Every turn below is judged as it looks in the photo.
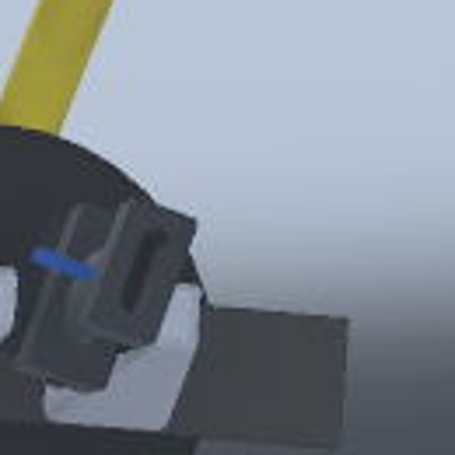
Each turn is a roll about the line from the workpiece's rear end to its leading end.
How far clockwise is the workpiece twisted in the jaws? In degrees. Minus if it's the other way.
+15.7
